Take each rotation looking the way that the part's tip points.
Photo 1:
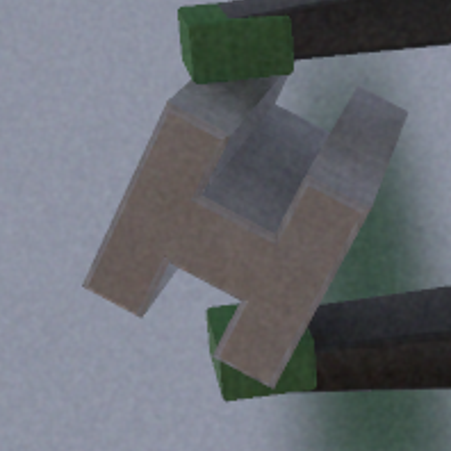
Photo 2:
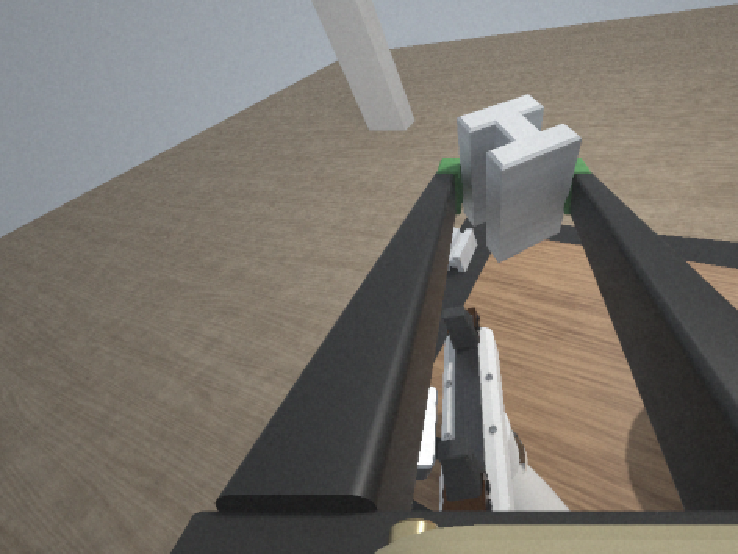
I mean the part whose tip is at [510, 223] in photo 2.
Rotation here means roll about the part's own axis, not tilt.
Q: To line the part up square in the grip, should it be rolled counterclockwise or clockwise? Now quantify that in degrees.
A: Clockwise, 30°
